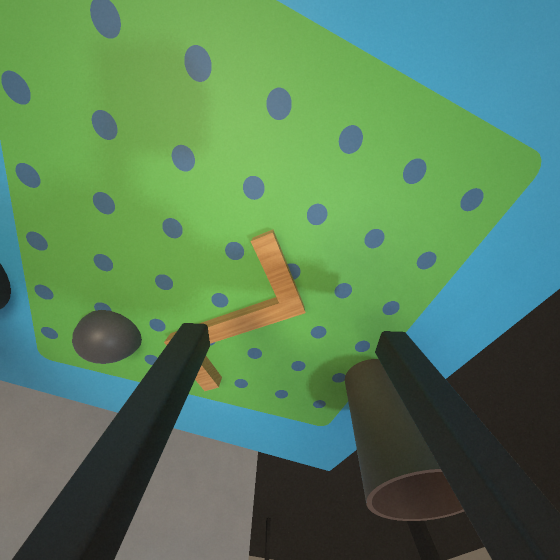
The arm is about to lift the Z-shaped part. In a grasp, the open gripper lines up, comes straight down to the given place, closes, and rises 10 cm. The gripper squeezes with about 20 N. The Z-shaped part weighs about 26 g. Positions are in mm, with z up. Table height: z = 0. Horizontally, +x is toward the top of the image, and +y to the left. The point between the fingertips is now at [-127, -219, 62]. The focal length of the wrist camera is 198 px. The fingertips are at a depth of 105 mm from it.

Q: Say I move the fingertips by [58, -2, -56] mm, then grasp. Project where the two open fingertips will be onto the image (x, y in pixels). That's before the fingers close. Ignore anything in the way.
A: [228, 207] and [360, 213]

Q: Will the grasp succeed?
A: No.
